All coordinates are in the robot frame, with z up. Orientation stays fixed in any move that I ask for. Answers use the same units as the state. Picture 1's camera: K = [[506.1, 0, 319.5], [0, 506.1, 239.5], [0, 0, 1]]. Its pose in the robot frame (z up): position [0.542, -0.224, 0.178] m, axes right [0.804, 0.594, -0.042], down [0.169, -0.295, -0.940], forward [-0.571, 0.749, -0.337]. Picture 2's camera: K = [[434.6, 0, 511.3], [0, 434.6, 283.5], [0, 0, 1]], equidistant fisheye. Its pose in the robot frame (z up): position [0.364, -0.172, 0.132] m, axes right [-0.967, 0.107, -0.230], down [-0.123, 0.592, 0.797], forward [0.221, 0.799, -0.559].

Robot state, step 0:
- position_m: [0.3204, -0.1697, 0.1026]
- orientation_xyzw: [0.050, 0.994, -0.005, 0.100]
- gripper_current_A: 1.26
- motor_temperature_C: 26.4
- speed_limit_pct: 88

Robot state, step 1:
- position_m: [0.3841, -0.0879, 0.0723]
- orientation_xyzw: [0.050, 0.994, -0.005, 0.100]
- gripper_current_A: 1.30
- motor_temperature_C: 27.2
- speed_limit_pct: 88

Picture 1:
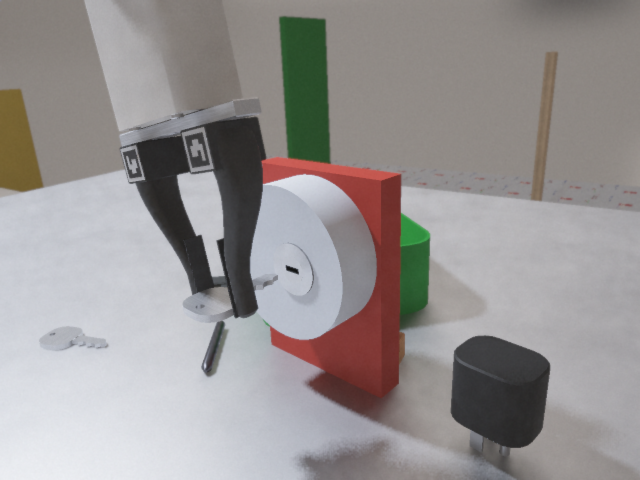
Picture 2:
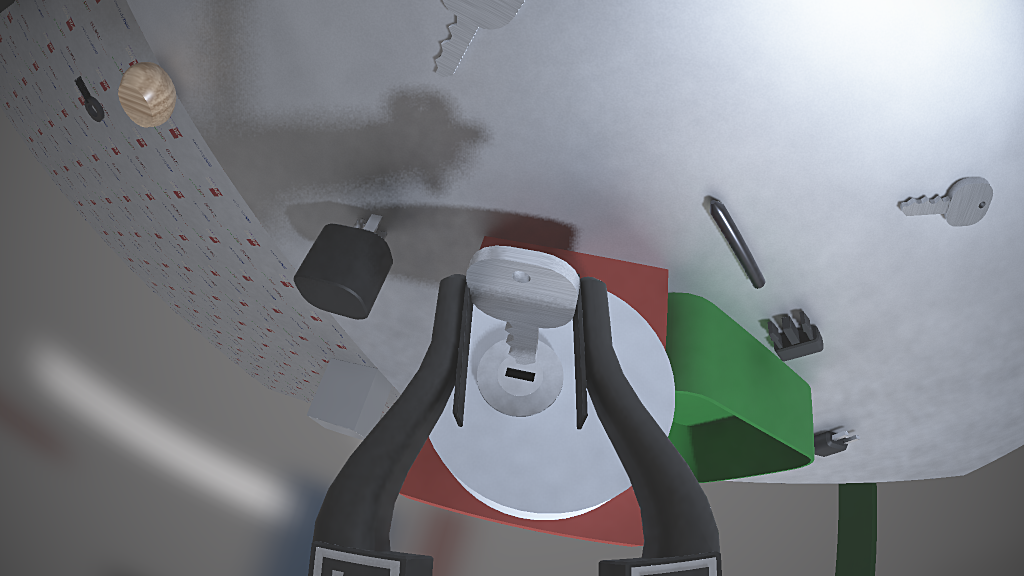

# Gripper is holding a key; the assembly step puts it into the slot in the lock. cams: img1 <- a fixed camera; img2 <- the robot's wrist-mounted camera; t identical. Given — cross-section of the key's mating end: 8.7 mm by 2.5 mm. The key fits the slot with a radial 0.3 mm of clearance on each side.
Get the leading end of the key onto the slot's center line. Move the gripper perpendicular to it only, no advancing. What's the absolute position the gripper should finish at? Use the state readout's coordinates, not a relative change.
[0.3843, -0.0879, 0.0722]
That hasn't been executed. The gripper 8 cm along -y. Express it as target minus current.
[0.0000, -0.0800, 0.0000]
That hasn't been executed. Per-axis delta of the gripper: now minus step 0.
[0.0637, 0.0818, -0.0303]
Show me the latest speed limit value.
88%
